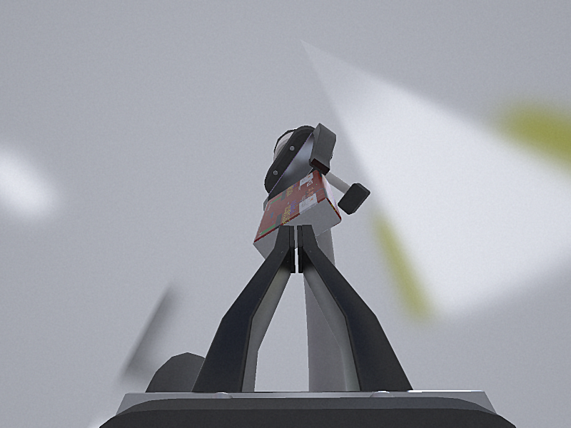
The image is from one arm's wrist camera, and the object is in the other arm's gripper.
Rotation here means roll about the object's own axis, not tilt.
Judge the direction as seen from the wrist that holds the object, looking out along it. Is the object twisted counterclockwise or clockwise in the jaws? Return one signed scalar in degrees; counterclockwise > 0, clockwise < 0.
21
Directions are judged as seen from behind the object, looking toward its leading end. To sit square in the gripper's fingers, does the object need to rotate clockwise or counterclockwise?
Clockwise
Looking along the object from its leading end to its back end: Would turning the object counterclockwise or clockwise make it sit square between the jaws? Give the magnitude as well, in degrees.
21 degrees counterclockwise
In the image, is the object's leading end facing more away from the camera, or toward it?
Toward
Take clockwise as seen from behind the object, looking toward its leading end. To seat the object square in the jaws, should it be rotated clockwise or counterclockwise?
Clockwise
